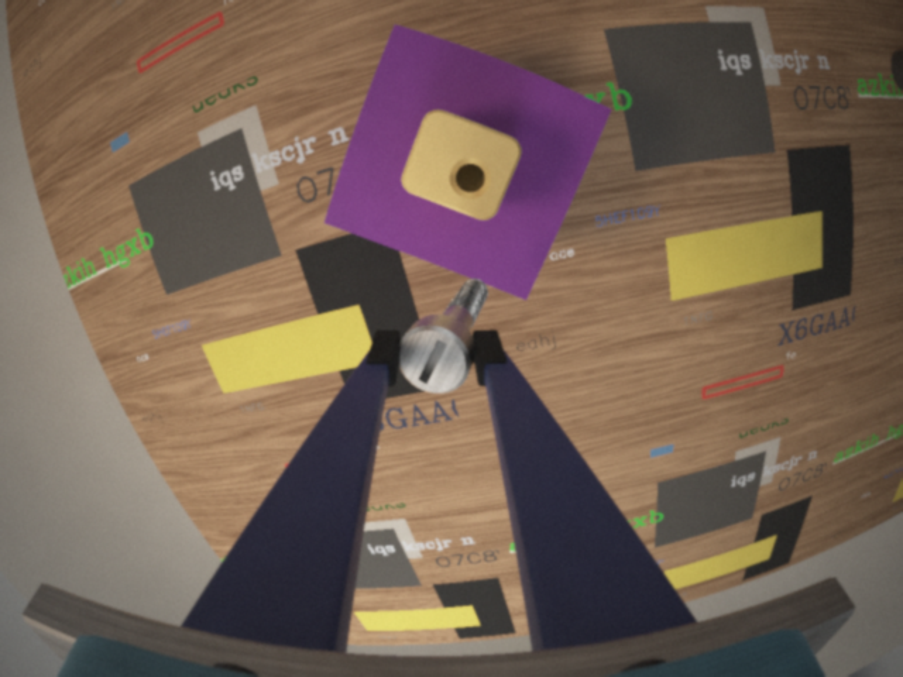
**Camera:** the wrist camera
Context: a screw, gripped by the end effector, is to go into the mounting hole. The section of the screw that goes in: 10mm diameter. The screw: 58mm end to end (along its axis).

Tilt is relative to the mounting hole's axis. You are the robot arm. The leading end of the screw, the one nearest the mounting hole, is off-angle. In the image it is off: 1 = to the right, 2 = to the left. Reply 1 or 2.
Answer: 1
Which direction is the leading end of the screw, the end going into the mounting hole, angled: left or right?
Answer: right
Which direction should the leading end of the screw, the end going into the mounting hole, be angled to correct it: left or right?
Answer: left
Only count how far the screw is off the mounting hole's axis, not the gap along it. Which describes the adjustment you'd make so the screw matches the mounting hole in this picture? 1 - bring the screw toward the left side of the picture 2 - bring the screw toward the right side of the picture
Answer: 1
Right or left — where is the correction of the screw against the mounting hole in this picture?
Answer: Left
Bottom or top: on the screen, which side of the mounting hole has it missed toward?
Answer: bottom
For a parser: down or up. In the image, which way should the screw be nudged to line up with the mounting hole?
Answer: up
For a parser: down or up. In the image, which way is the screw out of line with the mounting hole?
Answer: down
